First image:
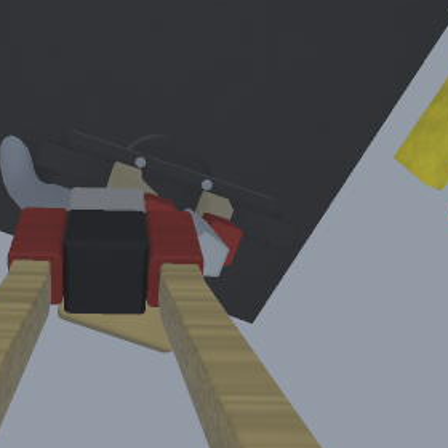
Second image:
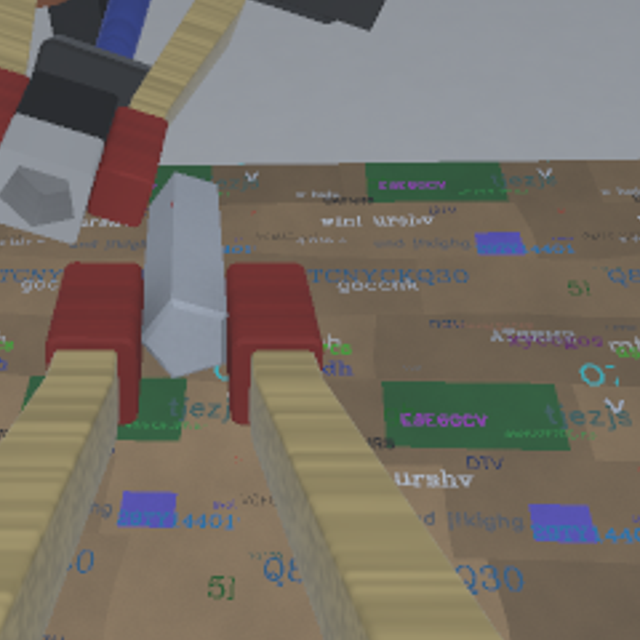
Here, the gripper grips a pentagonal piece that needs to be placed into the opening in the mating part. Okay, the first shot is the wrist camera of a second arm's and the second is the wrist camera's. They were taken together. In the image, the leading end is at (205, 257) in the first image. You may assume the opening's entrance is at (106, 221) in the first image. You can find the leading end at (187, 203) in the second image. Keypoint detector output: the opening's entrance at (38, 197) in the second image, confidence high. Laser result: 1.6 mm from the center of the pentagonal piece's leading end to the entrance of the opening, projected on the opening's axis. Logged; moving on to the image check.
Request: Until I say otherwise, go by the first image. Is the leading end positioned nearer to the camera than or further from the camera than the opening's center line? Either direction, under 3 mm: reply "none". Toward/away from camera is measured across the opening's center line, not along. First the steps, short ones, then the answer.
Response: Leading end at (205, 257), opening at (106, 221)
Gap along the axis ≈ 1.6 mm
Pushed straight in, it lands at (206, 260)
Its miss has a component of 51.5 px further from the camera
Scale that way ≈ 3.66 px/mm
Offset = 51.5 / 3.66 = 14.1 mm
Answer: Further
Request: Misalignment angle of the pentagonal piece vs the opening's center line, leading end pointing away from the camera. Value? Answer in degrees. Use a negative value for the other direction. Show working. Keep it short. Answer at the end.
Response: Leading end at (205, 257)
10 mm back along its center line: (200, 248)
If it were straight, that would be at (199, 236)
The difference has a component of 10.6 px further from the camera
At about 3.31 px/mm, that's 10.6 / 3.31 = 3.2 mm
Its rear end leans asin(3.2 / 10) = 19° that way, so its leading end points nearer to the camera
Answer: -19
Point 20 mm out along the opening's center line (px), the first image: (107, 186)
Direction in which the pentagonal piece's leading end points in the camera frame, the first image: [-0.03, 0.17, -0.99]
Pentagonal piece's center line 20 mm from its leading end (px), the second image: (187, 257)
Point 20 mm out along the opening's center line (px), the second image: (7, 279)
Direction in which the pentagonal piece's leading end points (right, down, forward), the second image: [0.00, -0.45, 0.89]
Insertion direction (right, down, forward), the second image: [0.13, -0.69, 0.71]
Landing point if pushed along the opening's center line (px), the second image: (188, 197)
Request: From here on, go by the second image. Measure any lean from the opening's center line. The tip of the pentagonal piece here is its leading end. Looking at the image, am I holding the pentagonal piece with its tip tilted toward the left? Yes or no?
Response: Yes
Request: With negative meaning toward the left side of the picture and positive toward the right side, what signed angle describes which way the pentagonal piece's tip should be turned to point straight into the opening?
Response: +2°
